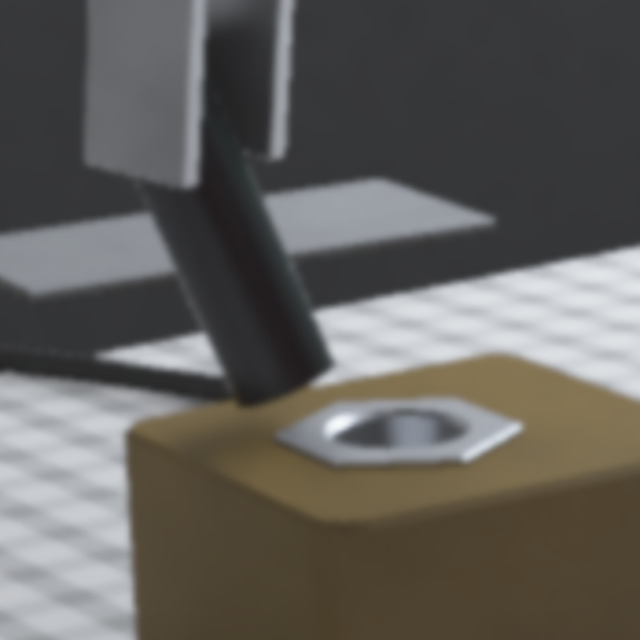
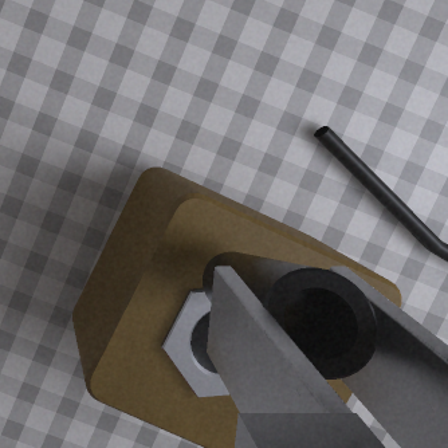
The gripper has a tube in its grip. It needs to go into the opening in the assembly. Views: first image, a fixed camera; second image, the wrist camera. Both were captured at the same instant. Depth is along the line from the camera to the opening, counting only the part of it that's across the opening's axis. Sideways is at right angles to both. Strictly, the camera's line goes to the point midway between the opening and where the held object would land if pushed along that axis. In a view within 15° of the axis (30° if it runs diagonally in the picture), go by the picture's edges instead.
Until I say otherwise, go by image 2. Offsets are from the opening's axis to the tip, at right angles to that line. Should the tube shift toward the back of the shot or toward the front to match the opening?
Toward the back
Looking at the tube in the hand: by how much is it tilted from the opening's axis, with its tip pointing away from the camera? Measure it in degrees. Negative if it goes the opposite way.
21
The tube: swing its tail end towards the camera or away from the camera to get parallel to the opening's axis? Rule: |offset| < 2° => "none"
away
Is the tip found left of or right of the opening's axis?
right
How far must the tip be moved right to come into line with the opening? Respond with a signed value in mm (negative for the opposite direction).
-12.0
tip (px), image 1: (286, 384)
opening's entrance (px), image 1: (398, 428)
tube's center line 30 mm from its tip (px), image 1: (203, 200)
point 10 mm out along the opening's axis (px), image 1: (395, 362)
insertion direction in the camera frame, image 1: [0.04, 0.95, 0.31]
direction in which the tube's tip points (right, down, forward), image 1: [0.40, 0.88, 0.26]
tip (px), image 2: (234, 283)
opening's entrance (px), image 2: (227, 343)
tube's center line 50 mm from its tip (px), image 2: (309, 317)
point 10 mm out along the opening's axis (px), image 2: (244, 365)
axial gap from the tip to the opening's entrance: 4.5 mm
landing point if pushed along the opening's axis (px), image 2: (227, 276)
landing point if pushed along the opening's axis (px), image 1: (287, 413)
